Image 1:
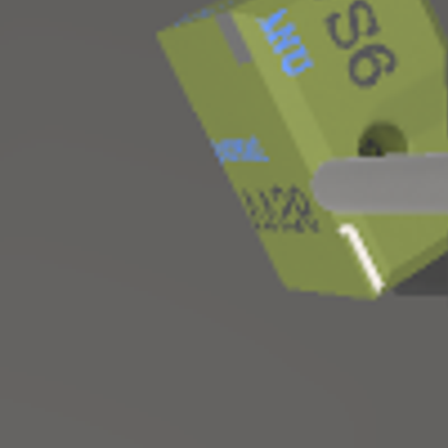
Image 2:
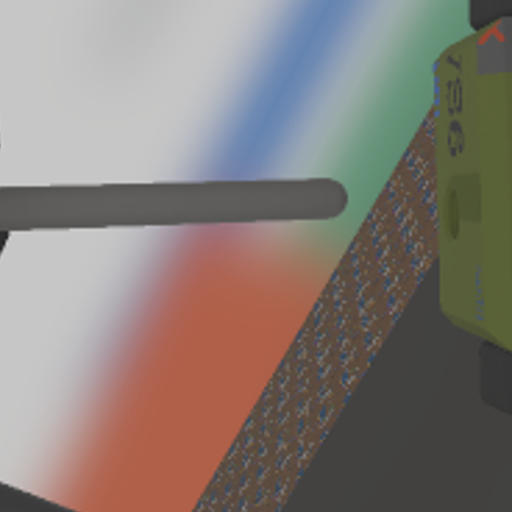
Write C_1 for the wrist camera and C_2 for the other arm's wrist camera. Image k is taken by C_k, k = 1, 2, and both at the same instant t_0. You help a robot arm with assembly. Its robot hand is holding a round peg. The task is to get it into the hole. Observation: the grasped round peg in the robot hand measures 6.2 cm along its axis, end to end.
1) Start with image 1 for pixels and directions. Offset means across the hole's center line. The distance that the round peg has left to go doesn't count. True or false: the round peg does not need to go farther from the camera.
False
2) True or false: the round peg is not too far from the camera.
True
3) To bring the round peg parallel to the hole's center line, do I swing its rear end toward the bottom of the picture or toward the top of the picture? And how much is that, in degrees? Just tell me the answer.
0°
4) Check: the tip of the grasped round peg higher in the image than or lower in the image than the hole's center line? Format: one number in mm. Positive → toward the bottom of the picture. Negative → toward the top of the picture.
3.6
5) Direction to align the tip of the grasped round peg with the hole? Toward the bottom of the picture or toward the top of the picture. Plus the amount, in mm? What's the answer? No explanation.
Up, 3.6 mm
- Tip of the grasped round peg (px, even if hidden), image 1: (327, 185)
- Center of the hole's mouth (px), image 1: (385, 149)
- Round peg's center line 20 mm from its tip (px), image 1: (421, 183)
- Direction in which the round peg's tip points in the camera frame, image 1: [-0.44, 0.00, 0.90]
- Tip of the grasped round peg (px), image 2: (347, 198)
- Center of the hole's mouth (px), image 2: (450, 214)
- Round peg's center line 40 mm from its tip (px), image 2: (29, 208)
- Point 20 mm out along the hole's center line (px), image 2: (288, 220)
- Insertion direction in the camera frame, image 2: [0.97, -0.03, 0.23]
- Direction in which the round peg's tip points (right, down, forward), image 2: [0.97, -0.03, 0.23]
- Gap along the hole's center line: 10.6 mm
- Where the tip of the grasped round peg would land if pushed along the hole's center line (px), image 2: (423, 195)
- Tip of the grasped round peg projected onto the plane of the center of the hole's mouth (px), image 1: (285, 186)
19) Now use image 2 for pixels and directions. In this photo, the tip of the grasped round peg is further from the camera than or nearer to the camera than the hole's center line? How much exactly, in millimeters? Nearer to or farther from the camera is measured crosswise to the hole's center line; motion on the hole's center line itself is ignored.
Further, 12.8 mm
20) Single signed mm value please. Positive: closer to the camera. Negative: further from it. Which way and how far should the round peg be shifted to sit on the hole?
12.8
